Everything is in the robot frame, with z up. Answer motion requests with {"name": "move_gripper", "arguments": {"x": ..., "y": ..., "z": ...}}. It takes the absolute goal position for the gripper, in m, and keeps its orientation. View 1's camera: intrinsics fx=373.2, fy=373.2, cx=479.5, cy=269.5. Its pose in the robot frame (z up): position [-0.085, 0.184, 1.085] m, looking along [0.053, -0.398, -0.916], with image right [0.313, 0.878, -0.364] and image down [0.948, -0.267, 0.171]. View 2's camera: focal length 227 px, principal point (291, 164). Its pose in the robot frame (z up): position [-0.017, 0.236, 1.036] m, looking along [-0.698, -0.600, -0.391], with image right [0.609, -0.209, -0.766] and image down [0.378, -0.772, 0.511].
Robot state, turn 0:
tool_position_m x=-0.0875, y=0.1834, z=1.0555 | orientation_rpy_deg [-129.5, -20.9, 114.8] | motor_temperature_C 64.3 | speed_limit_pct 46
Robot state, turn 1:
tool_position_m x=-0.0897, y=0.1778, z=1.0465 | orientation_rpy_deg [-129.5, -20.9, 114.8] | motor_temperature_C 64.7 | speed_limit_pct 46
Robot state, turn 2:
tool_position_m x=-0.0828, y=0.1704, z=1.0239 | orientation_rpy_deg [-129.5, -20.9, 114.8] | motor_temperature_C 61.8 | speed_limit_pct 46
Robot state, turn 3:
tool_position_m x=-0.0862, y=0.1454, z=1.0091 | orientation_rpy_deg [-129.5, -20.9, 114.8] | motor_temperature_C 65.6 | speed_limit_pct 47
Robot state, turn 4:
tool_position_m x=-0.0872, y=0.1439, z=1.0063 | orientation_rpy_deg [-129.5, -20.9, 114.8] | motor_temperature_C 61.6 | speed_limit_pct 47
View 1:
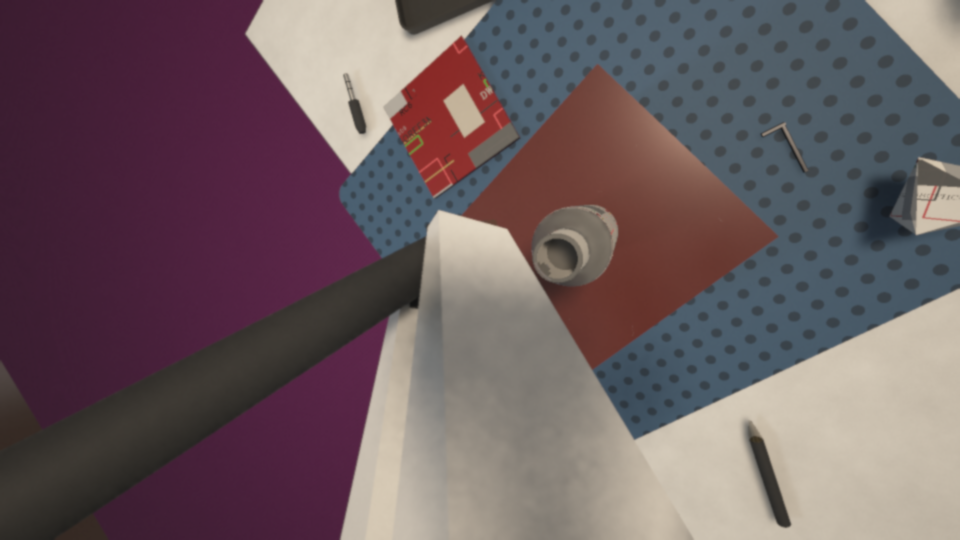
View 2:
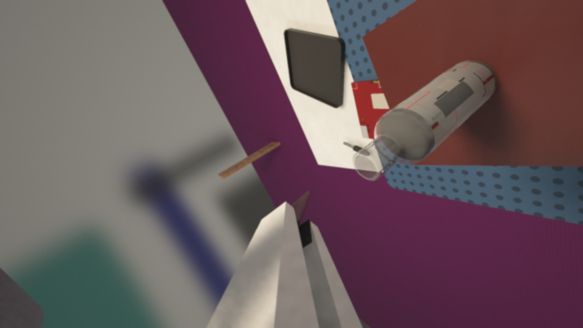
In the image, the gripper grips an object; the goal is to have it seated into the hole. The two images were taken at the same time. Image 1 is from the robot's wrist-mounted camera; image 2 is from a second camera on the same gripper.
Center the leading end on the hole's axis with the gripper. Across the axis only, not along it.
{"name": "move_gripper", "arguments": {"x": -0.0708, "y": 0.1521, "z": 1.0063}}
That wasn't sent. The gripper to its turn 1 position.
{"name": "move_gripper", "arguments": {"x": -0.0897, "y": 0.1778, "z": 1.0465}}
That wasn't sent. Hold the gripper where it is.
{"name": "move_gripper", "arguments": {"x": -0.0872, "y": 0.1439, "z": 1.0063}}
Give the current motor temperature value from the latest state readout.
61.6 C
